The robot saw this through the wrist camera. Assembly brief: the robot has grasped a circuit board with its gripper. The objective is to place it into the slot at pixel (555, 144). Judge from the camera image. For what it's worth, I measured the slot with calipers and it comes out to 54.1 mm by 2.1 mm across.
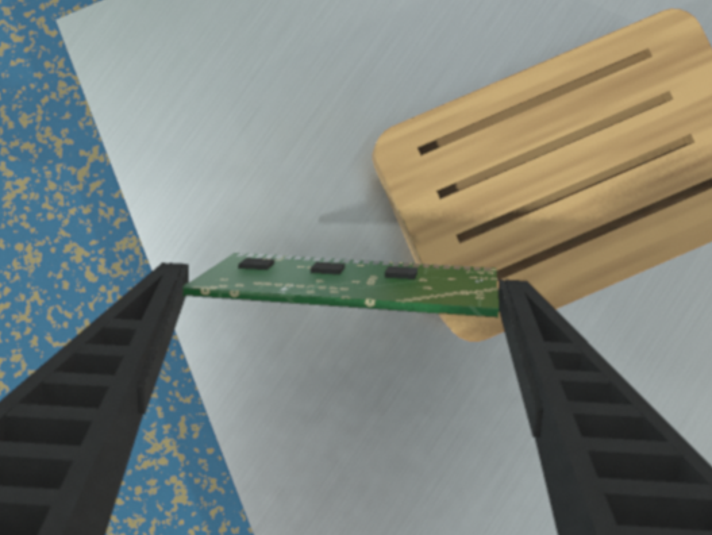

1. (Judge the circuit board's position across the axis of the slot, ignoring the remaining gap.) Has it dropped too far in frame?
Yes
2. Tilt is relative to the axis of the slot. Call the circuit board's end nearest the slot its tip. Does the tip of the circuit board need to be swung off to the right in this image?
No.
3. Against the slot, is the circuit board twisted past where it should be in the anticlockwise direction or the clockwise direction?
clockwise
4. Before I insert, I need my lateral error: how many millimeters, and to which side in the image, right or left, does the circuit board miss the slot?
41.2 mm, left
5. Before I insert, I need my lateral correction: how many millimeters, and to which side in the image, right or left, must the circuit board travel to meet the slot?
41.2 mm, right
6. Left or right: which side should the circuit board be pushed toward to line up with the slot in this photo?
right
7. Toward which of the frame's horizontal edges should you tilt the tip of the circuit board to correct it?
Toward the bottom edge
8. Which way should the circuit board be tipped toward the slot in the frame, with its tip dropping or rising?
dropping
